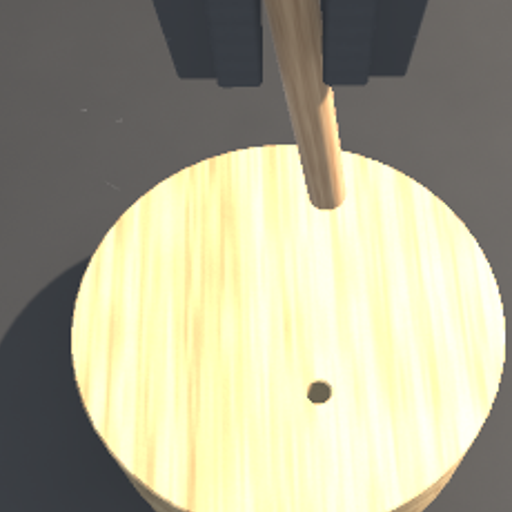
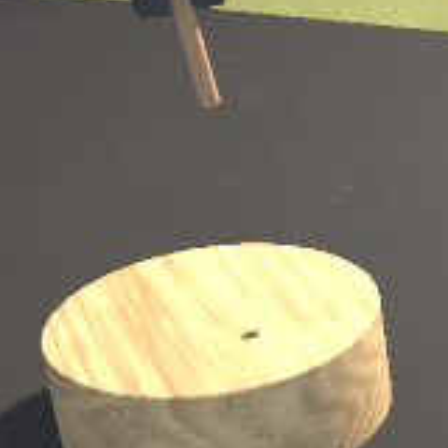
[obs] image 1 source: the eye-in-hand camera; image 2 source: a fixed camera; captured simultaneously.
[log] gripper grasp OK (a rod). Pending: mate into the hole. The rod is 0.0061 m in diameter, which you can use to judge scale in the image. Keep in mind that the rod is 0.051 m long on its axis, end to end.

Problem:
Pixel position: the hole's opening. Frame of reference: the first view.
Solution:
[318, 391]

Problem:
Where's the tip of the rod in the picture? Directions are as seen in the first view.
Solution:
[327, 195]

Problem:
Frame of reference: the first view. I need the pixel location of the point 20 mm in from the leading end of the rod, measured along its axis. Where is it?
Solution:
[313, 119]

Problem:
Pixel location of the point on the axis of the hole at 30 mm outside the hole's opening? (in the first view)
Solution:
[320, 341]

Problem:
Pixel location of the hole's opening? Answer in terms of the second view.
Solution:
[248, 334]

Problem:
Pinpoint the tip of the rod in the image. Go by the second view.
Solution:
[210, 104]

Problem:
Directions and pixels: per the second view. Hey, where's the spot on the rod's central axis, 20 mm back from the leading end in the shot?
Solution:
[194, 48]

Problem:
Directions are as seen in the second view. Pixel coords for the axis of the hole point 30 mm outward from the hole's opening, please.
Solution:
[235, 255]

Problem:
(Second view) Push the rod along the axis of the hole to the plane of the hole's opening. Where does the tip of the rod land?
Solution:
[248, 334]

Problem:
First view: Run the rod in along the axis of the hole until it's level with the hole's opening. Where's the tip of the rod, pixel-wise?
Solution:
[318, 391]

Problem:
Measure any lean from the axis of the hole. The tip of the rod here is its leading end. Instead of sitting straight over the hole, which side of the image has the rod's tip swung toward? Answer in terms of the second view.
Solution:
Right

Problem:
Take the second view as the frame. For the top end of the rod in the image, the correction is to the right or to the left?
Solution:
right

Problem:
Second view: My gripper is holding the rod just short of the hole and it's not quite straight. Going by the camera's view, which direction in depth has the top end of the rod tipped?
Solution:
Toward the camera

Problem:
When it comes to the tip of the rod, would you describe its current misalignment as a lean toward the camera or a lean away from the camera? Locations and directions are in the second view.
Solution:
Away

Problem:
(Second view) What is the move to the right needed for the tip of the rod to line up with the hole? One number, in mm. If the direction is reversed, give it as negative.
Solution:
0
